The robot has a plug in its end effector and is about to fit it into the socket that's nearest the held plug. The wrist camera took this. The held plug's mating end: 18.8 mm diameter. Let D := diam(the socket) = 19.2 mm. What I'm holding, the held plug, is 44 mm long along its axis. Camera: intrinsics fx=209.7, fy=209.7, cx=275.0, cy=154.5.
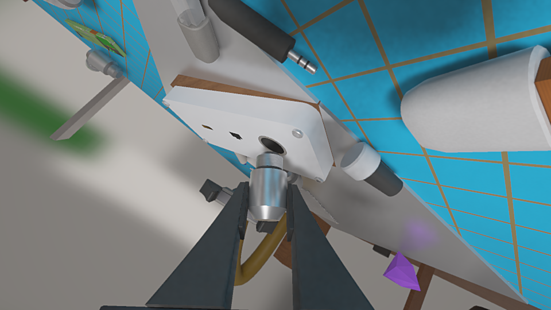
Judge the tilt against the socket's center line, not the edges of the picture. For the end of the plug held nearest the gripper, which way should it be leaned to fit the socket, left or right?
left
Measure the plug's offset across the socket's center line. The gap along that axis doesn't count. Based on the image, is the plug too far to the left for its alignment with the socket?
No
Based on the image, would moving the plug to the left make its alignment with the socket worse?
No
